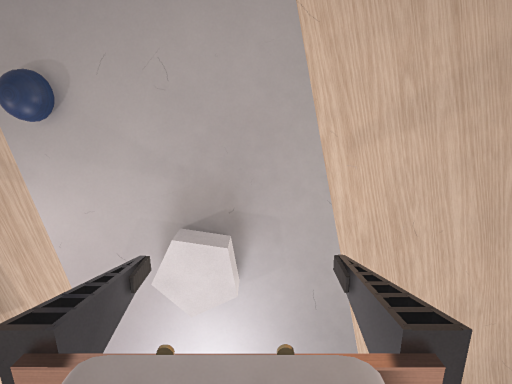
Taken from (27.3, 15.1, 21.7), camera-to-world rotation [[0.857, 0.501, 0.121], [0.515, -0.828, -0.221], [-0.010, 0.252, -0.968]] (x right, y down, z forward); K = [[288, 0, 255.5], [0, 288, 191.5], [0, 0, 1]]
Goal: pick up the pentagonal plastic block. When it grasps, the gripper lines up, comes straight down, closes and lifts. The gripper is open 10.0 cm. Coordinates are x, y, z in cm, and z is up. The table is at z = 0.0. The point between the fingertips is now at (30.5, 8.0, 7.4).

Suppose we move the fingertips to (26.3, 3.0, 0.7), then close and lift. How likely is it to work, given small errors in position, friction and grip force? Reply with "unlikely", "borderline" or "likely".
borderline

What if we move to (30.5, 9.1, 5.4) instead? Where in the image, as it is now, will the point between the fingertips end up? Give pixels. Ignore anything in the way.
(252, 233)

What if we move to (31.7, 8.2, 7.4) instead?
(261, 269)
